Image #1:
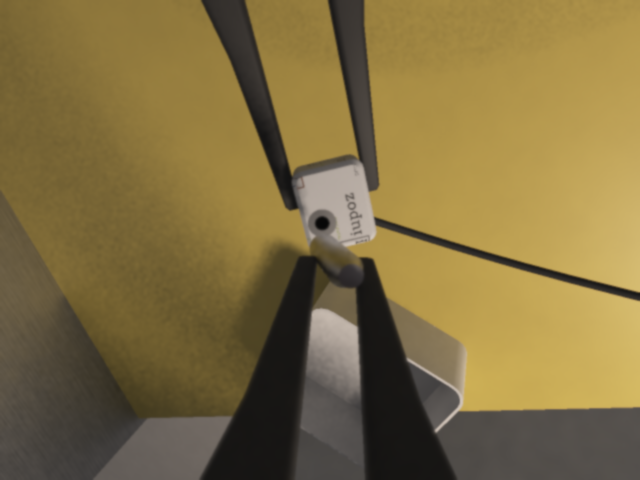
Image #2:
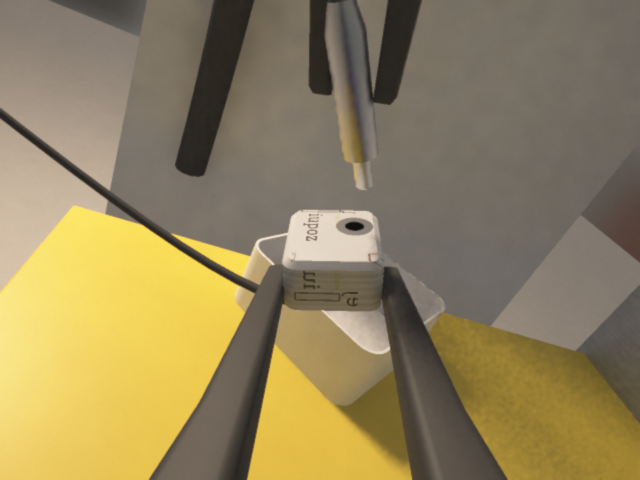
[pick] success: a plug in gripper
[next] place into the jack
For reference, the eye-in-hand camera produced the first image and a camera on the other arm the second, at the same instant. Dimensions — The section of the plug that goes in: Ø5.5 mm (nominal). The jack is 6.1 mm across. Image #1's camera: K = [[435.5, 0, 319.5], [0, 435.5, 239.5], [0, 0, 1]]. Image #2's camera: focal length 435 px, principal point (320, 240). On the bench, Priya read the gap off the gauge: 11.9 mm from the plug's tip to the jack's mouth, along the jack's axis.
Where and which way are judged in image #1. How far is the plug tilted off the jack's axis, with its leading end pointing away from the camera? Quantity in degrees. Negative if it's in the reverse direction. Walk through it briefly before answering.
Leading end at (318, 242)
50 mm back along its center line: (349, 274)
If it were straight, that would be at (325, 303)
The difference has a component of 23.5 px nearer to the camera
At about 3.37 px/mm, that's 23.5 / 3.37 = 7.0 mm
Its back end leans asin(7.0 / 50) = 8° that way, so its leading end points further from the camera
Final answer: 8

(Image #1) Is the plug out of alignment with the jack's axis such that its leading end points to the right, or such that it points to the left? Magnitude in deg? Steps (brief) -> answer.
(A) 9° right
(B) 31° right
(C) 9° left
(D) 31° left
Leading end at (318, 242)
50 mm back along its center line: (349, 274)
If it were straight, that would be at (325, 303)
The difference has a component of 27.7 px to the right
At about 3.71 px/mm, that's 27.7 / 3.71 = 7.5 mm
Its back end leans asin(7.5 / 50) = 9° that way, so its leading end points to the left
Final answer: C

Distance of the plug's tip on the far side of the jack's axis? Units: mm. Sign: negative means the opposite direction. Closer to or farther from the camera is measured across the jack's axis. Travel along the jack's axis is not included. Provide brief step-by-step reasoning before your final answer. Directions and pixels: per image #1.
Image #1: leading end at (318, 242), jack at (322, 223)
Image #2: leading end at (364, 186), jack at (354, 226)
Let g be the gap along the axis, d the offset away from image #1's camera, and s the offset to the right in image #1
s ≈ -2.4 mm
In image #1 it looks 7.1 mm out along the axis: 0.29 g + 0.96 d + 0.02 s = 7.1
In image #2 it looks 12.2 mm out along the axis: 0.88 g + 0.48 d + 0.02 s = 12.2
Solving: g = 11.8 mm, d = 3.9 mm
Final answer: 3.9

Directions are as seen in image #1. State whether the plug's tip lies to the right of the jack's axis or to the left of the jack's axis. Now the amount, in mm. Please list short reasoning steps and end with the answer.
Leading end at (318, 242), jack at (322, 223)
Gap along the axis ≈ 11.9 mm
Pushed straight in, it lands at (317, 233)
Its miss has a component of 6.0 px to the left
Scale that way ≈ 2.47 px/mm
Offset = 6.0 / 2.47 = 2.4 mm
Final answer: 2.4 mm left
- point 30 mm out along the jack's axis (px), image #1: (326, 248)
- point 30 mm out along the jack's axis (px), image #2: (358, 131)
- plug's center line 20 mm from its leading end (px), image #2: (357, 125)
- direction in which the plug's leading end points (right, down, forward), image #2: [0.17, 0.78, 0.60]
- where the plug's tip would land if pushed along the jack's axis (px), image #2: (362, 221)

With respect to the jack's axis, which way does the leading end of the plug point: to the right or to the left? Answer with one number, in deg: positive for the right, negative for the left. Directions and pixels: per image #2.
9

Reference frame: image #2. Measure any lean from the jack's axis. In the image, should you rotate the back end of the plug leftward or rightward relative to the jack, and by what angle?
Rightward, 9°

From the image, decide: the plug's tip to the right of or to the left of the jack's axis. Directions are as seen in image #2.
right

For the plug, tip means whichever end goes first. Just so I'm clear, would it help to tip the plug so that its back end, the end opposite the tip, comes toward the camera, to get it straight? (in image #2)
No
